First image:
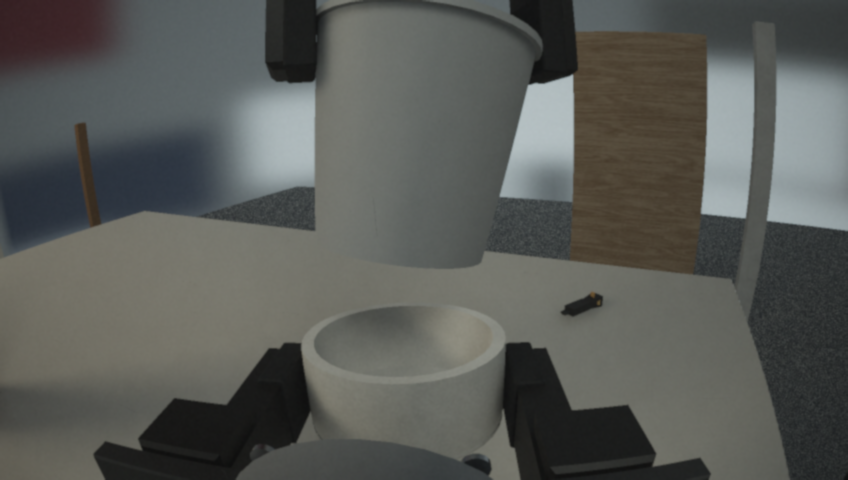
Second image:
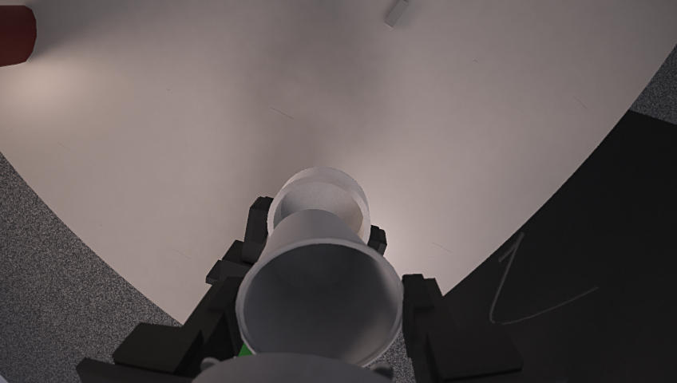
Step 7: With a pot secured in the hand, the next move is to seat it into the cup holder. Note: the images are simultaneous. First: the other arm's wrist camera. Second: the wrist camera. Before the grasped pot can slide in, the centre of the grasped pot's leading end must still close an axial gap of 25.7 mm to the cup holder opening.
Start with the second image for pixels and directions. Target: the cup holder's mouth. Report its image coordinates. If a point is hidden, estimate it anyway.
(318, 226)
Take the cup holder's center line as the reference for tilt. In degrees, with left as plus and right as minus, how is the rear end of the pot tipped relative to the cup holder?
-9°
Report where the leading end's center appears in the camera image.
(312, 251)
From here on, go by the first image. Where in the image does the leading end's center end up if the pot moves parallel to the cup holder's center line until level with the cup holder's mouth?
(403, 339)
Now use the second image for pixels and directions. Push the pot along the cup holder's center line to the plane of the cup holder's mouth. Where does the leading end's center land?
(317, 232)
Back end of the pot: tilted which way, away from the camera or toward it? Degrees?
Toward the camera, 3°
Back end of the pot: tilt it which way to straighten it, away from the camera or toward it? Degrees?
Away from the camera, 3°
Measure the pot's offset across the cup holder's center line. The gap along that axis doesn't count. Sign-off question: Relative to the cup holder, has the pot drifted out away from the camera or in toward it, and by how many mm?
Out away from the camera, 3.2 mm
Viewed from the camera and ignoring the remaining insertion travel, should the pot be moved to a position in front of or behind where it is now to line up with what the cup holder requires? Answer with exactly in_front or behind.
in_front
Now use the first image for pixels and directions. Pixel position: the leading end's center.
(399, 248)
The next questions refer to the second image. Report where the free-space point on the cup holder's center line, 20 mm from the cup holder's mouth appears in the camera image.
(314, 240)
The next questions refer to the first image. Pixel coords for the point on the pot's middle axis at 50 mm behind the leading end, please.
(423, 58)
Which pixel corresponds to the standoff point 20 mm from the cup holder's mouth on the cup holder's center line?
(399, 266)
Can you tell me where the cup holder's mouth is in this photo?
(403, 335)
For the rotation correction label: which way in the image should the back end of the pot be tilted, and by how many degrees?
Left, 9°
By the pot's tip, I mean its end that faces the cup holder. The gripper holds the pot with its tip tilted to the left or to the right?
The tip is tilted to the left.
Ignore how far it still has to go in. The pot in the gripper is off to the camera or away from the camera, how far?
To the camera, 3.2 mm.
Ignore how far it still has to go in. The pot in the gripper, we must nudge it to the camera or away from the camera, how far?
Away from the camera, 3.2 mm.
